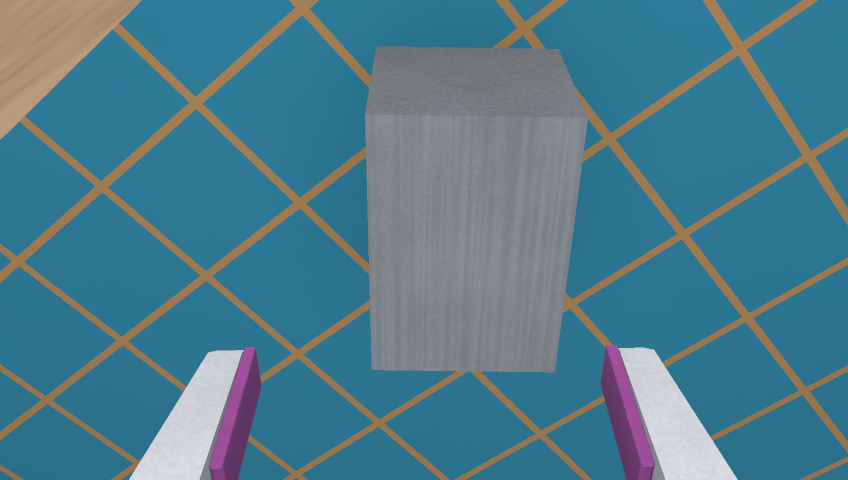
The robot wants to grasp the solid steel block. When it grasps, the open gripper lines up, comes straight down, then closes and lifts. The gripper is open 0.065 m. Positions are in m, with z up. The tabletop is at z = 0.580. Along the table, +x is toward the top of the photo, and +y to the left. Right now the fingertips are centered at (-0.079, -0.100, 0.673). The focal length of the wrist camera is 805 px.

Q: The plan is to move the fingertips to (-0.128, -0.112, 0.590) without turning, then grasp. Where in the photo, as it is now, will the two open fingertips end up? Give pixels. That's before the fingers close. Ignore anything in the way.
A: (362, 309) and (572, 307)

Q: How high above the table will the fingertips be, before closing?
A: 0.010 m

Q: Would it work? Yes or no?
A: No

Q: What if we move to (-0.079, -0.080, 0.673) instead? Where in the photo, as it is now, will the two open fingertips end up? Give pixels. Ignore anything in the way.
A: (156, 365) and (499, 363)

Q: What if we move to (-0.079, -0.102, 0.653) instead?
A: (284, 304) and (593, 302)

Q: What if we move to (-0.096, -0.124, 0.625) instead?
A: (397, 291) and (657, 289)

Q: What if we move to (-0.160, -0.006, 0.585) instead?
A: (52, 377) and (246, 376)

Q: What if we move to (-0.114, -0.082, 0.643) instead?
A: (224, 394) and (491, 392)
